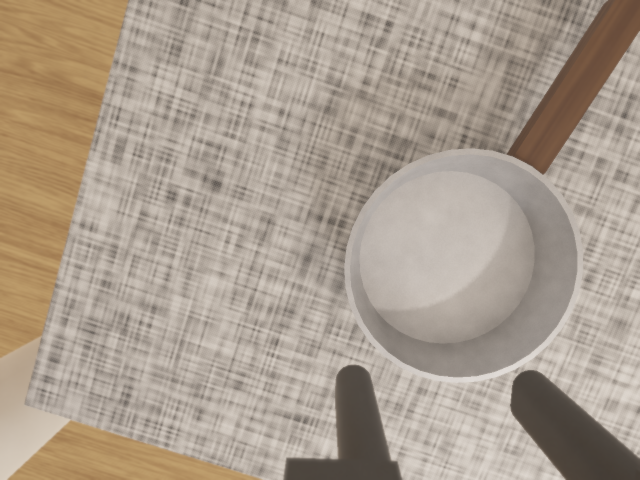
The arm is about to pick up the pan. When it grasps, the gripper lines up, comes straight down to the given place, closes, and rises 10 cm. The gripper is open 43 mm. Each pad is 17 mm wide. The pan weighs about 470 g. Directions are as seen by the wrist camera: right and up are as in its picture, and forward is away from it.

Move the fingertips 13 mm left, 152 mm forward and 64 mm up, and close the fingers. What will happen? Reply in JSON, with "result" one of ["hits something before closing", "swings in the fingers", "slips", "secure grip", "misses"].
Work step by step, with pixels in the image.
Open fingertips: [324, 213] and [388, 215]
Their height above the table: 15 mm
Way in: clear.
The fingers overlap it by 25 mm from their tips.
Width at the pads: 14 mm
Once gripped, the pads press on it about 30° from head-on.
Weight: about 470 g
Center of mass: [457, 251], 70 mm horizontally from the middle of where it's gripped
That's more twist than the pads can resist.
Answer: {"result": "swings in the fingers"}

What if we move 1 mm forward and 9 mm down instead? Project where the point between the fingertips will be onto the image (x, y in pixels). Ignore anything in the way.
[438, 419]

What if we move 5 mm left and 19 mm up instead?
[423, 328]

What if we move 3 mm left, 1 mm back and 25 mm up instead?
[430, 310]

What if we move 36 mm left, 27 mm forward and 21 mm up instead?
[324, 308]
